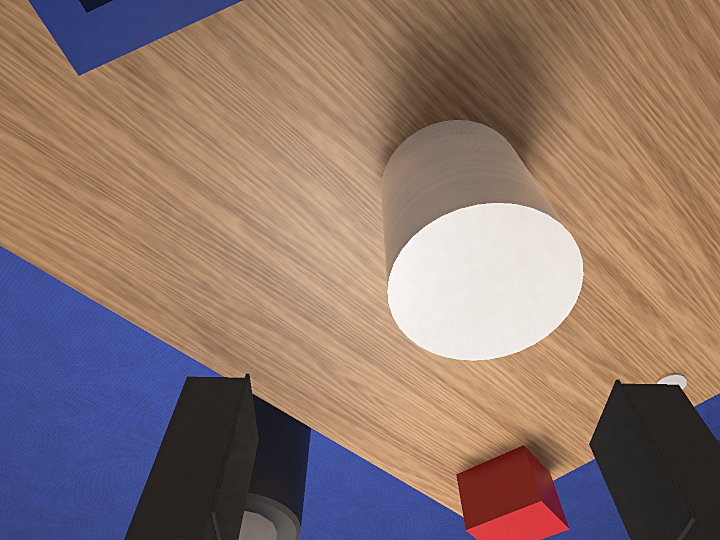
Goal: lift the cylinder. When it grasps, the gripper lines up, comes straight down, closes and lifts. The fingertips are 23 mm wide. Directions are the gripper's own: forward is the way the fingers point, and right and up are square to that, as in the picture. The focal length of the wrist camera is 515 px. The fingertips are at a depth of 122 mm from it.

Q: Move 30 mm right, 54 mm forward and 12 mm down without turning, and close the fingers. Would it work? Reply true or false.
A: false

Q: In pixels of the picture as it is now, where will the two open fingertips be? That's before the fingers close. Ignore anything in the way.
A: [373, 308] and [616, 312]

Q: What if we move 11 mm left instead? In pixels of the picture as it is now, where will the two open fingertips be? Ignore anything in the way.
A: [205, 407] and [553, 412]

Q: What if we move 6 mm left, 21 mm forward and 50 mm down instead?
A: [260, 462] and [513, 466]

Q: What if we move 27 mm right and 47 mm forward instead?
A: [365, 290] and [627, 295]

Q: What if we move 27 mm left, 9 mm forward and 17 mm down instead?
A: [165, 424] and [471, 428]

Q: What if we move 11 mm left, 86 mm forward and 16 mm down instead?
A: [269, 263] and [478, 267]

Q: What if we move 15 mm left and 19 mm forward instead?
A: [211, 350] and [518, 355]
